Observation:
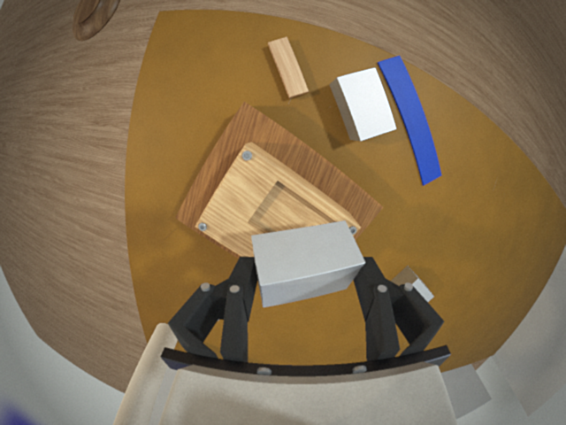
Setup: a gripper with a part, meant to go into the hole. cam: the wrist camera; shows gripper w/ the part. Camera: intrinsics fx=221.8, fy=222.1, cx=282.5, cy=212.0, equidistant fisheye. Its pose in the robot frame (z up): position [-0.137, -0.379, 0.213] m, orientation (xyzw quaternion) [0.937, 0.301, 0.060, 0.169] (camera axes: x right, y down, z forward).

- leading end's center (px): (297,244)
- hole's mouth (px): (295,224)
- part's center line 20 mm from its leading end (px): (306,272)
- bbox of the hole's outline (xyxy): [247, 180, 341, 261]
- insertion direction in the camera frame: [-0.01, -0.35, 0.94]
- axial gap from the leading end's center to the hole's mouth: 21.3 mm
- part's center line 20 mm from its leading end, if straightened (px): (299,262)
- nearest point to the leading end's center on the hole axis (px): (297,238)
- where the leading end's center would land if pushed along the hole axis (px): (295,230)
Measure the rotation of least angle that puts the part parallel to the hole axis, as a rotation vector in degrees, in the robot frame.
[-15, -27, 0]
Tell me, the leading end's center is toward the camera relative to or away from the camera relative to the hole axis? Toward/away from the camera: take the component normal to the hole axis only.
away
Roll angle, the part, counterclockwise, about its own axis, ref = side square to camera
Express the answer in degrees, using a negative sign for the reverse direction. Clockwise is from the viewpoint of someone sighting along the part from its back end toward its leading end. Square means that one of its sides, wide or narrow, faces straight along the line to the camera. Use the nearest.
-14.6
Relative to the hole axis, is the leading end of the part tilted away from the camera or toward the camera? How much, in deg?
29.6° toward
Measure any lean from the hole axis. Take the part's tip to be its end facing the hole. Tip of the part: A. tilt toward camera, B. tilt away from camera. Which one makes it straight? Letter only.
B
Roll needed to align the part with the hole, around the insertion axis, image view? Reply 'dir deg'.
cw 36.6
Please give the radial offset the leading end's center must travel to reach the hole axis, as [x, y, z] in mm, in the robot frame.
[-3.1, 4.0, 0.0]
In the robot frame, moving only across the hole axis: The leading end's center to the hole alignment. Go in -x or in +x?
-x
